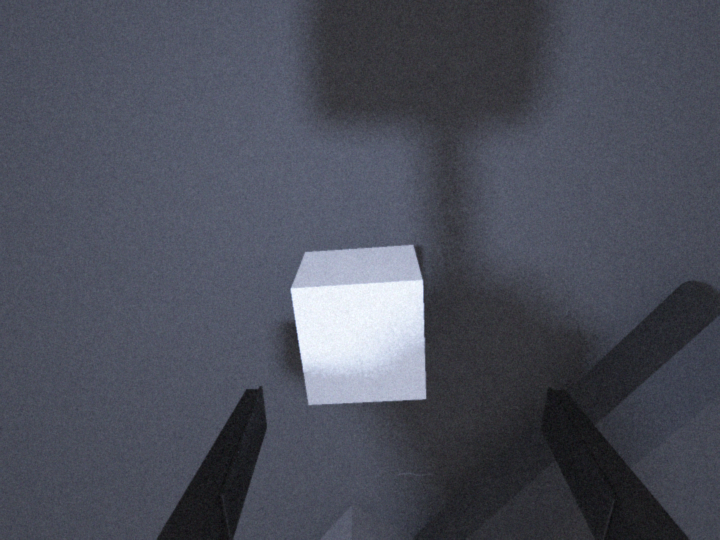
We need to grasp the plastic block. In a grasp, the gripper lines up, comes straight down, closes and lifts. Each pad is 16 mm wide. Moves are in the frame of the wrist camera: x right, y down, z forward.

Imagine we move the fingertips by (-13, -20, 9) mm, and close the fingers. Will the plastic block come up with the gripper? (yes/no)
yes
